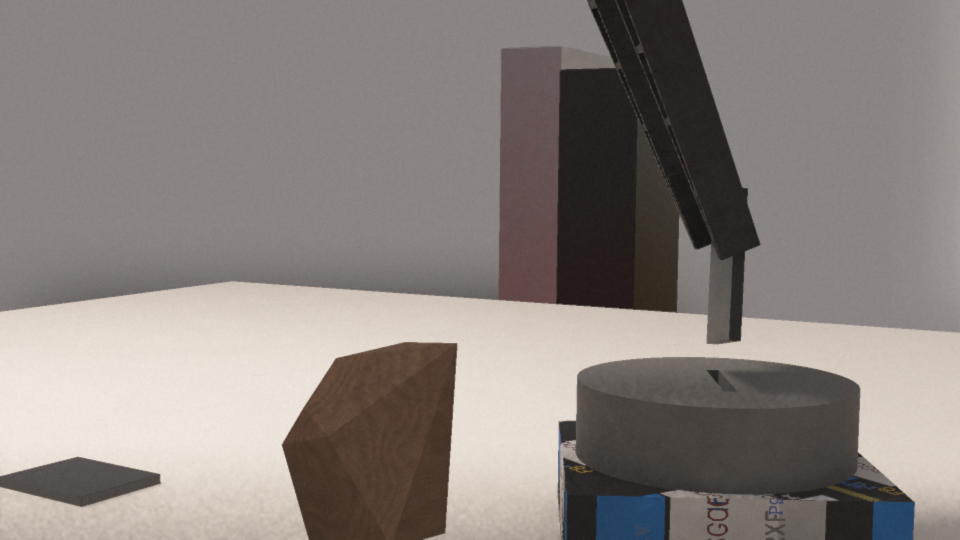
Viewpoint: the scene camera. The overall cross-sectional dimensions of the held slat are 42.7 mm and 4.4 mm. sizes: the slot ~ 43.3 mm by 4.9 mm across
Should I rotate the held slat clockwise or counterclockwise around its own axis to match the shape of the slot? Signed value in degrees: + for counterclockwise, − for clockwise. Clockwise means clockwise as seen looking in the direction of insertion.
-2
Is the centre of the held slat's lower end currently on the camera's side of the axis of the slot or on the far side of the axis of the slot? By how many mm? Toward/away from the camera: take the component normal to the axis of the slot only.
0 mm
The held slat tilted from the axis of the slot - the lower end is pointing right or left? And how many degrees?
Left, 1°
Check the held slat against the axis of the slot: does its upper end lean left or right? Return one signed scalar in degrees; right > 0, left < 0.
1
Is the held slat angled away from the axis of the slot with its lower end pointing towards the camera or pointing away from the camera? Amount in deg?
Towards, 11°
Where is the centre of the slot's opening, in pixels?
(721, 380)
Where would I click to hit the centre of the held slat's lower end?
(722, 342)
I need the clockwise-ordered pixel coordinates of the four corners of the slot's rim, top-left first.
(706, 370), (718, 370), (737, 391), (724, 391)
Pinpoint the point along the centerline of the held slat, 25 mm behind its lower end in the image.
(725, 276)
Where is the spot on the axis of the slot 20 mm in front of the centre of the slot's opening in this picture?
(722, 327)
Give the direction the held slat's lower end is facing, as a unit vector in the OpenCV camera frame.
[-0.07, 0.99, -0.09]
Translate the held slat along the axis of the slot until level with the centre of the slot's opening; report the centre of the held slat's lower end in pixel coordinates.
(721, 380)
